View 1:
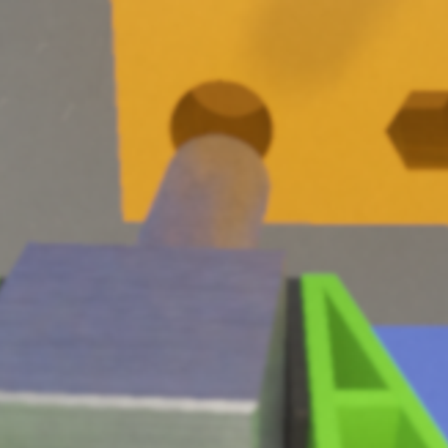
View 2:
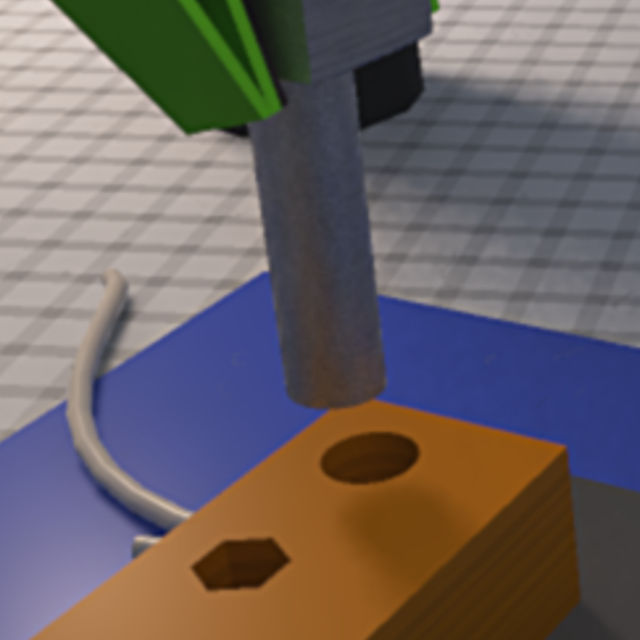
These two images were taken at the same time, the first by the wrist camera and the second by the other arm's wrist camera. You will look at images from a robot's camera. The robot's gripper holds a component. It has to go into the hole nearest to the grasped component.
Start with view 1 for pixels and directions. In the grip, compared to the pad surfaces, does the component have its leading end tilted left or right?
right
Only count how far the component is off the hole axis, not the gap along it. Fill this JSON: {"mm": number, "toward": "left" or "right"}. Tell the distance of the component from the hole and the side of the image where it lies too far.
{"mm": 0.9, "toward": "right"}
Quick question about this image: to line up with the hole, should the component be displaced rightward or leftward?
It should be displaced leftward.
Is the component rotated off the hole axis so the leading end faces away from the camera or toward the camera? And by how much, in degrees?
away, 0.2°
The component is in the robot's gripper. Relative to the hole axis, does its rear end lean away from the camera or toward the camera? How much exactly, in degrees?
toward, 0.2°
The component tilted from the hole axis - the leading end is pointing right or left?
right
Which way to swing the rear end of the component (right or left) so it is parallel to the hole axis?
right
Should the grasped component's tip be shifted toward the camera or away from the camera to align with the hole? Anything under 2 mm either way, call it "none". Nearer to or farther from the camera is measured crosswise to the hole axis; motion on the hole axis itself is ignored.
toward
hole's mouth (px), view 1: (221,130)
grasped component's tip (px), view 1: (217,185)
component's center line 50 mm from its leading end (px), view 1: (159,362)
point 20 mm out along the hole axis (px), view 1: (210,183)
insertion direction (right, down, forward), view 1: [0.07, -0.46, 0.88]
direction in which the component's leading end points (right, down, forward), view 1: [0.12, -0.45, 0.88]
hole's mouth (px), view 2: (370,457)
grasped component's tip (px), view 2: (336,386)
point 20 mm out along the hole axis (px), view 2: (350,336)
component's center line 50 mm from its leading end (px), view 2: (293,40)
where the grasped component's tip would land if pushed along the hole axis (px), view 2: (348,452)
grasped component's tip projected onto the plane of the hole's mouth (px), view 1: (222,156)
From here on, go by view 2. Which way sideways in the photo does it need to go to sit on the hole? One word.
right
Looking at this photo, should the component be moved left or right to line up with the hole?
It should be moved right.
